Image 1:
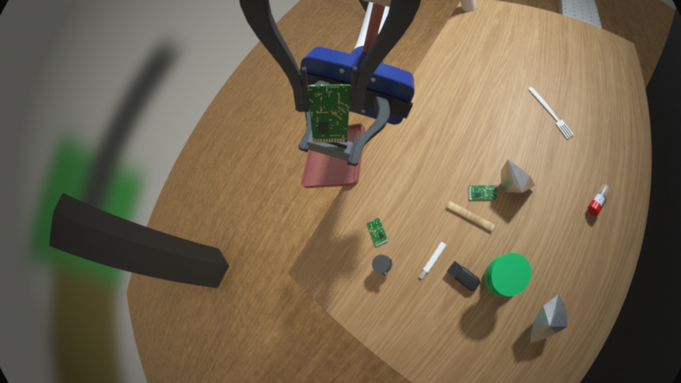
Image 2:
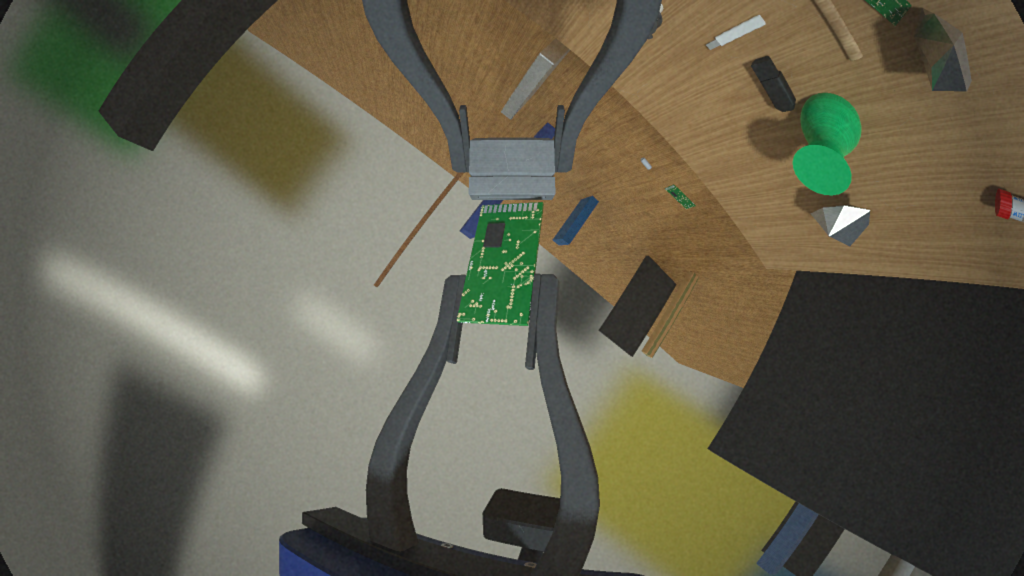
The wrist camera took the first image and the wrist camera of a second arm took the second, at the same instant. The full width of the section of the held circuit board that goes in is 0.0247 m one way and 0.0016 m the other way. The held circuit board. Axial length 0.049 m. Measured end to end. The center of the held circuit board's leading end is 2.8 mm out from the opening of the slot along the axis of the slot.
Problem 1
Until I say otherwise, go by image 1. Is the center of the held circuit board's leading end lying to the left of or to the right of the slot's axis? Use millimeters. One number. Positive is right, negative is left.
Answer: 0
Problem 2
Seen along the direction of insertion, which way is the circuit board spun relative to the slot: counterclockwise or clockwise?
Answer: It's spun counterclockwise.
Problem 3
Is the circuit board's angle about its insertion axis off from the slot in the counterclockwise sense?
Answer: Yes.
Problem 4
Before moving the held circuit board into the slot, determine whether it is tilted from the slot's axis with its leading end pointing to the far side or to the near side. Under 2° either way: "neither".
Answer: near side
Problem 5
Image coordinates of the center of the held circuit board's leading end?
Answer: (330, 141)
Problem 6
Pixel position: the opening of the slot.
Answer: (330, 142)
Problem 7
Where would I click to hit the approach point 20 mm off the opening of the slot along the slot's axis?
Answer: (330, 133)
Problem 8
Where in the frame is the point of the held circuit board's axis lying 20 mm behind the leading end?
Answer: (329, 121)
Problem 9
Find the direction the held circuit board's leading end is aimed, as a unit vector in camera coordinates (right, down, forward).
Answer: [-0.02, 0.52, 0.85]
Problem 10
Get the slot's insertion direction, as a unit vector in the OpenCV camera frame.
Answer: [-0.04, 0.10, 0.99]
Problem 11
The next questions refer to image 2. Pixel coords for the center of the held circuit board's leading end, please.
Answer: (512, 204)
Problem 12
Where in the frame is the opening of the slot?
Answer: (511, 197)
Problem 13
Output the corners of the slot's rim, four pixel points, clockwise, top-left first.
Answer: (478, 196), (545, 196), (545, 198), (478, 198)
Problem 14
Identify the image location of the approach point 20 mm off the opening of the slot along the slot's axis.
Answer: (511, 248)
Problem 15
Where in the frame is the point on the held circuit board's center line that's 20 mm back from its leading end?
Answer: (504, 248)
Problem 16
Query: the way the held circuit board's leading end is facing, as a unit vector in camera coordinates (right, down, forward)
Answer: [0.14, -0.91, 0.40]
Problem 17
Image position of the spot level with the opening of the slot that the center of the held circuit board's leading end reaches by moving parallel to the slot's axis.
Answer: (512, 197)
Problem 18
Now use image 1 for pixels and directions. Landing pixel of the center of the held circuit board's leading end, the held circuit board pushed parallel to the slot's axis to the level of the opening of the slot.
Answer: (330, 143)
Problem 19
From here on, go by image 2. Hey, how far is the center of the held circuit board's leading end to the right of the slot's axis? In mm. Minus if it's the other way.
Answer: 0
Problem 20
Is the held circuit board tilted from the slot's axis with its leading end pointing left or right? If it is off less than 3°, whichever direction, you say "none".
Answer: right
